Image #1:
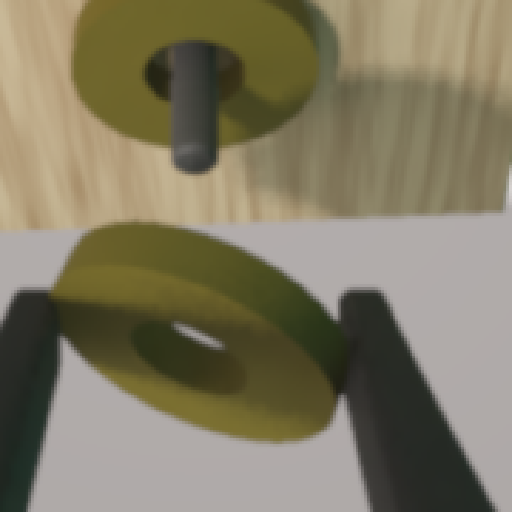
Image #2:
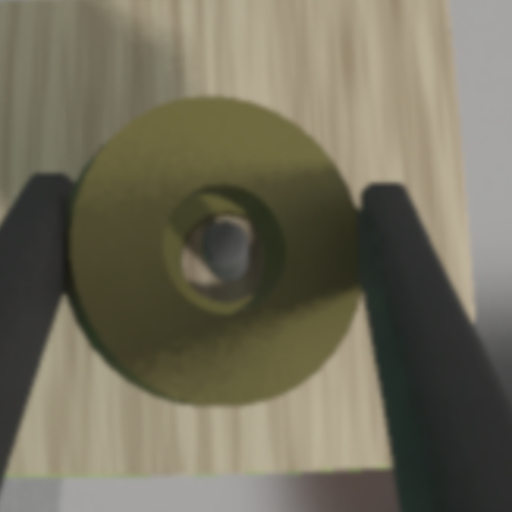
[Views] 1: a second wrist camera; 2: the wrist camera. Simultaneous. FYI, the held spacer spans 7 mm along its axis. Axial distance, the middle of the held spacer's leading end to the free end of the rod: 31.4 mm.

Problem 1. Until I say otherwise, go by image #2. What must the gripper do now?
Swing the held spacer's back end 22 degrees to the left, pivoting on its leading end. Move the held spacer 6 mm toward the top of the picture. Then push it straight on.
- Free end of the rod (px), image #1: (194, 163)
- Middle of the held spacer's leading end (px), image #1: (208, 314)
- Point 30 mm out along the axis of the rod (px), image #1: (194, 328)
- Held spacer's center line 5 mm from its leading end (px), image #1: (194, 344)
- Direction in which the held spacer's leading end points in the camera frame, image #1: [0.37, -0.71, 0.60]
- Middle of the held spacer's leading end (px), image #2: (206, 255)
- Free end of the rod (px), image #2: (225, 242)
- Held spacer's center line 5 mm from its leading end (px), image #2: (219, 250)
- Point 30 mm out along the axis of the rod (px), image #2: (221, 213)
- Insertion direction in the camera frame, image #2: [-0.01, 0.24, 0.97]
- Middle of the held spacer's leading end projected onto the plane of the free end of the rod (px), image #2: (212, 279)
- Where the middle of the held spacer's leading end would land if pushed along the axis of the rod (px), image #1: (206, 139)
